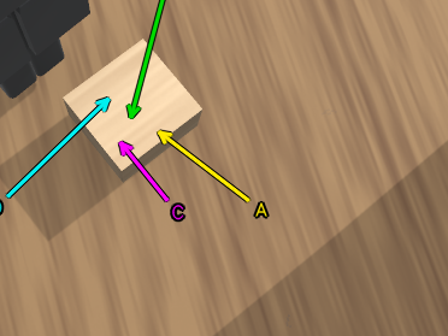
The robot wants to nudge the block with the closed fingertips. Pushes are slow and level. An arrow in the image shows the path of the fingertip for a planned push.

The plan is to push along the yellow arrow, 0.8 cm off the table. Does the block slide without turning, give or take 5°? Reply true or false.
true
